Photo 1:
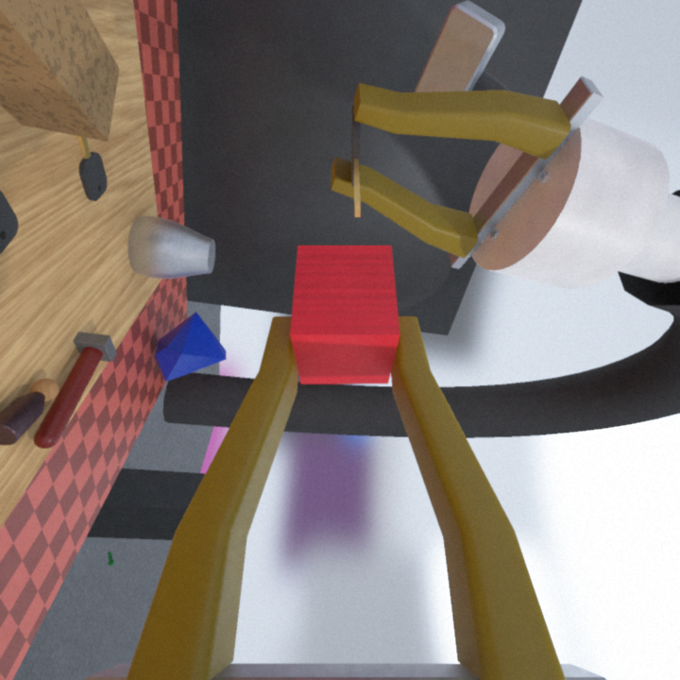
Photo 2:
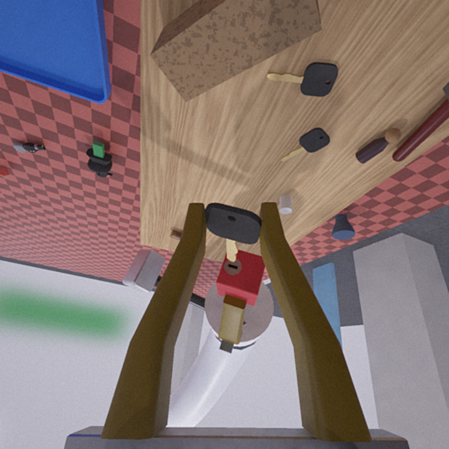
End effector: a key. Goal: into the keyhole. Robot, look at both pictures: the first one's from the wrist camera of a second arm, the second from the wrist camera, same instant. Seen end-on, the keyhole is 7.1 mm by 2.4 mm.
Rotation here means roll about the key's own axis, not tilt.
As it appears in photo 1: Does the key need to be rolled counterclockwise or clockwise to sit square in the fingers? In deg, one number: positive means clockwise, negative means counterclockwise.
+17.7
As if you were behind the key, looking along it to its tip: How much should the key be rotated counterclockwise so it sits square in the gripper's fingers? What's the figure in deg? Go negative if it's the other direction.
+17.7
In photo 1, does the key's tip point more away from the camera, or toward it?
Toward
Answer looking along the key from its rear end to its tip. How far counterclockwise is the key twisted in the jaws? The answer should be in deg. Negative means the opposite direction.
-17.7
